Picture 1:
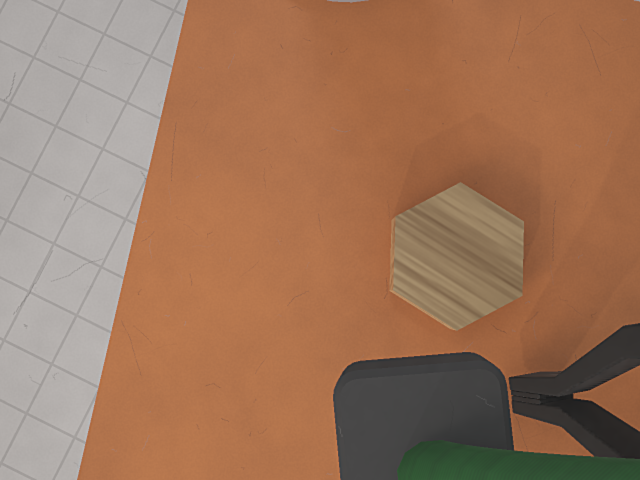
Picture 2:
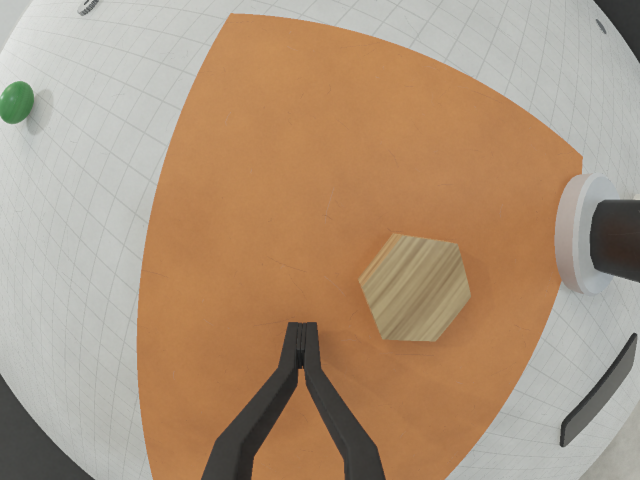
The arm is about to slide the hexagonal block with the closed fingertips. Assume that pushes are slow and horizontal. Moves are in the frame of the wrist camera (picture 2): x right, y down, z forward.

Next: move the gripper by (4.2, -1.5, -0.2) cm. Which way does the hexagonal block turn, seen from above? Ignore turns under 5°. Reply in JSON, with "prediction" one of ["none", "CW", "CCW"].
{"prediction": "none"}

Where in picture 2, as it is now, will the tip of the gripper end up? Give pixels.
(389, 303)

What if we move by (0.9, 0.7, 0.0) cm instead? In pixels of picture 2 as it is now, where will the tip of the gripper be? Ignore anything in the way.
(321, 344)

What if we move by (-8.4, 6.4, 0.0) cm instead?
(176, 411)
